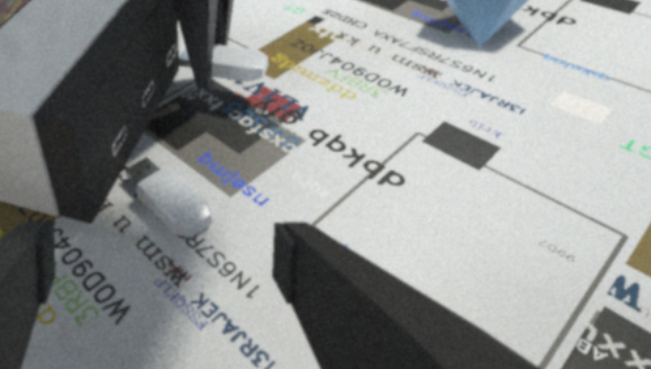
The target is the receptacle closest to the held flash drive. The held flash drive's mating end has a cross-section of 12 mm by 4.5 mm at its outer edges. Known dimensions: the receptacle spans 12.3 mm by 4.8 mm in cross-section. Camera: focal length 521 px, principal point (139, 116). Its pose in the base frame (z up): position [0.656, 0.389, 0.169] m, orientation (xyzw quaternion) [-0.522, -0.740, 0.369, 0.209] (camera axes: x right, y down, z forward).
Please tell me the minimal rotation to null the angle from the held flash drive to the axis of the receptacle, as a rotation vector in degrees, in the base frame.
[-3, 0, 2]
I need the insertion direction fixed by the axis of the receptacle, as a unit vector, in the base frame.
[0.00, -1.00, 0.00]
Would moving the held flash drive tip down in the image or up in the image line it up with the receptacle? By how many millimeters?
0 mm
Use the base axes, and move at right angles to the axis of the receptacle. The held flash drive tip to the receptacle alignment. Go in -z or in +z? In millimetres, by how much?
0 mm
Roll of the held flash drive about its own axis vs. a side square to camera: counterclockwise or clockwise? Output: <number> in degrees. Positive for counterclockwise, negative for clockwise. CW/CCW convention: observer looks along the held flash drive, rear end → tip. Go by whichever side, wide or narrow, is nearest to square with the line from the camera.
35
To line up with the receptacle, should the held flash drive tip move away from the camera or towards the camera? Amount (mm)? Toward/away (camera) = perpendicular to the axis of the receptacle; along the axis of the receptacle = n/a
Unclear from this view: somewhere between 4 mm towards and 7 mm away. I'd look again from closer, or from another side.
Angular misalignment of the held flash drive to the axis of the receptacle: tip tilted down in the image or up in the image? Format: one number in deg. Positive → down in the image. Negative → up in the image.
1
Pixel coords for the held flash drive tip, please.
(182, 56)
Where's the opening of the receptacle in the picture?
(171, 54)
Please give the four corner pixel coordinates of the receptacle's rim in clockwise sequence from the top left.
(175, 44), (175, 52), (167, 65), (167, 57)
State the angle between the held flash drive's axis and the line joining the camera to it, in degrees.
71°
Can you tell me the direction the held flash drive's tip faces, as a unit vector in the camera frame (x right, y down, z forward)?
[-0.91, -0.16, 0.38]
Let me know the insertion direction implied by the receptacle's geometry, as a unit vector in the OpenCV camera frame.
[-0.93, -0.18, 0.33]
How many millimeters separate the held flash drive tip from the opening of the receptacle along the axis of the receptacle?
6 mm
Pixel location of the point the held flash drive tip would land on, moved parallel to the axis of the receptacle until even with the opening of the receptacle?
(171, 54)
